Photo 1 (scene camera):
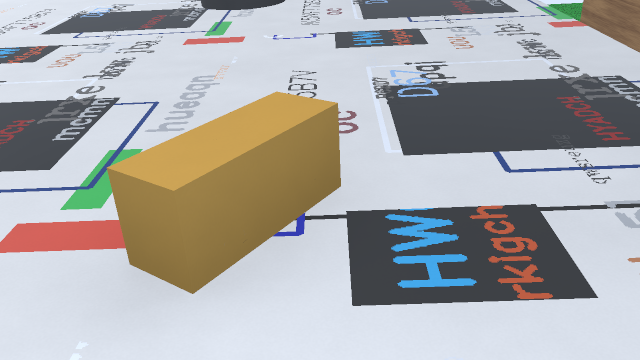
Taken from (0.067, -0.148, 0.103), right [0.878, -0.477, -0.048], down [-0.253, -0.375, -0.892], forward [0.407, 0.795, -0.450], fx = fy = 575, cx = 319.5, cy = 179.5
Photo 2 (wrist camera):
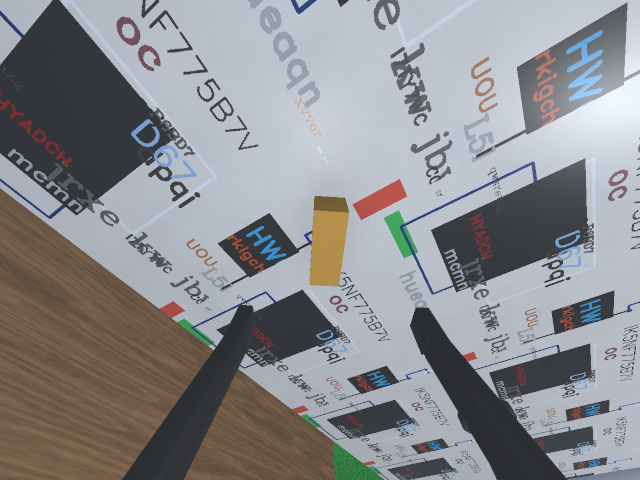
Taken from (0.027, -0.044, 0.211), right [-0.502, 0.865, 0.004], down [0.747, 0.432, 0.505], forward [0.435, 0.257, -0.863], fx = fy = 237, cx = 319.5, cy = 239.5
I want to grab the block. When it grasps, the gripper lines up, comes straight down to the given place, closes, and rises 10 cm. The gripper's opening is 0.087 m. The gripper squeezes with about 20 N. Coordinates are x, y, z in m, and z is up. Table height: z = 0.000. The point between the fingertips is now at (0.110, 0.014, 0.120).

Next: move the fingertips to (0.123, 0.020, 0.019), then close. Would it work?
Yes.

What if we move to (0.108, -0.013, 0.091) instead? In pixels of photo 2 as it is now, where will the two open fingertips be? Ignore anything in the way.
(226, 260) and (366, 262)

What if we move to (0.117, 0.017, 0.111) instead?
(258, 312) and (404, 314)

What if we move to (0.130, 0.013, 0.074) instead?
(258, 283) and (374, 284)

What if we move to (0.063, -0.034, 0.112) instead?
(197, 197) and (395, 200)
